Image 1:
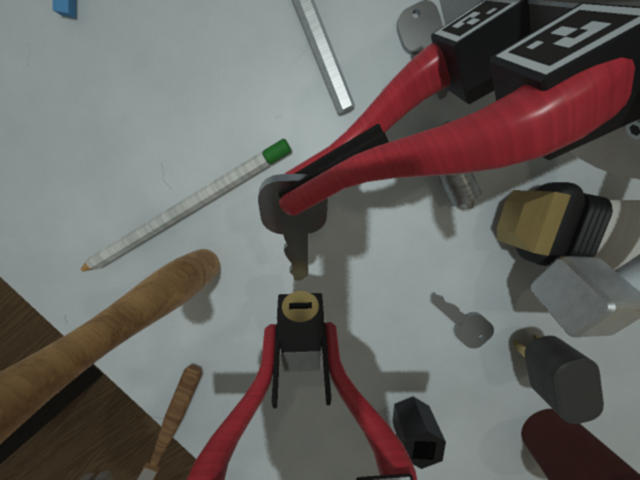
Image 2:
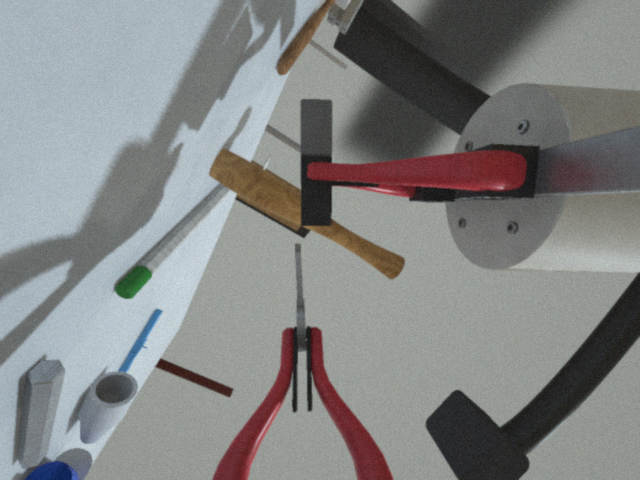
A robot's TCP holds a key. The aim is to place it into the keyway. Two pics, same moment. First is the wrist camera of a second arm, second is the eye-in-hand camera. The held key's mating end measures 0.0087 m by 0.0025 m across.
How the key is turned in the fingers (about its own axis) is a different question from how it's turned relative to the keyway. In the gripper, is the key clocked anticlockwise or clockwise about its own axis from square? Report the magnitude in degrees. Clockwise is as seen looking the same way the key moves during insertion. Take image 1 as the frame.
0 deg
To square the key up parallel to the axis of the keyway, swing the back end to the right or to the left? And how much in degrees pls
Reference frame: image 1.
Right, 1 deg
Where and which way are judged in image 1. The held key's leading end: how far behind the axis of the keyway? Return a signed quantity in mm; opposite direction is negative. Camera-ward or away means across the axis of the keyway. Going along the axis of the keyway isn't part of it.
8
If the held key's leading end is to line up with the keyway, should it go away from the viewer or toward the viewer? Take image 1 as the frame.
Toward
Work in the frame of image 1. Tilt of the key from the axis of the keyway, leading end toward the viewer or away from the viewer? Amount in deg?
Away, 2 deg
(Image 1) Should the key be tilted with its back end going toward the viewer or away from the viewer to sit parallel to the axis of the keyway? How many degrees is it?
Away, 2 deg
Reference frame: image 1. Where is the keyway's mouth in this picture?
(300,305)
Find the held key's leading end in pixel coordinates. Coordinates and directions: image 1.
(297,278)
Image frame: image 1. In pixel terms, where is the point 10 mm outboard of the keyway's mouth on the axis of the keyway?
(300,290)
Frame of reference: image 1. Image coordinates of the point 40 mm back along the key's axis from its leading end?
(293,196)
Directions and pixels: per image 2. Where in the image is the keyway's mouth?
(315,224)
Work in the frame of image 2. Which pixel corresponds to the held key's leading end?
(297,243)
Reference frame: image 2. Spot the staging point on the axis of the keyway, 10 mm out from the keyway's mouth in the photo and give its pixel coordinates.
(315,248)
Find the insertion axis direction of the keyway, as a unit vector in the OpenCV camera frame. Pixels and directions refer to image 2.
[0.00, -0.99, -0.11]
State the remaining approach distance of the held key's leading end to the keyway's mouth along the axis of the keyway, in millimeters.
8 mm
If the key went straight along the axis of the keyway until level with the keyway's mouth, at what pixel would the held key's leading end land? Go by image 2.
(297,224)
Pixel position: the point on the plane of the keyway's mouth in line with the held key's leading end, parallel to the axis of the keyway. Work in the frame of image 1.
(297,290)
